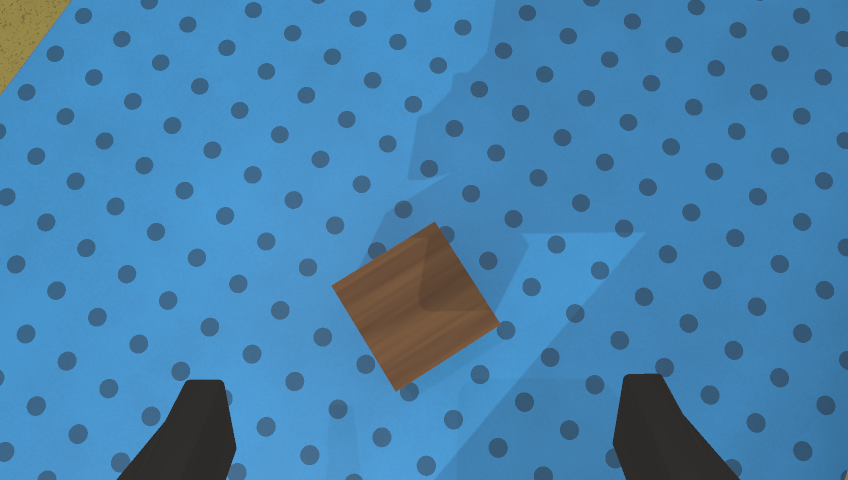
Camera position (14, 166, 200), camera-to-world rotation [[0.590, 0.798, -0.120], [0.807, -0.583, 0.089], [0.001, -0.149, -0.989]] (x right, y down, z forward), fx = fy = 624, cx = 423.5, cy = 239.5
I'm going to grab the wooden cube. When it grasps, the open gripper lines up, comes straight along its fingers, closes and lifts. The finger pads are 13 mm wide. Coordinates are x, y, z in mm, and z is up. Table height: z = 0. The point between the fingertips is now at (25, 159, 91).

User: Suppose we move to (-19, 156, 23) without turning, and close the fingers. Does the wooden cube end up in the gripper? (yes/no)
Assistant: no
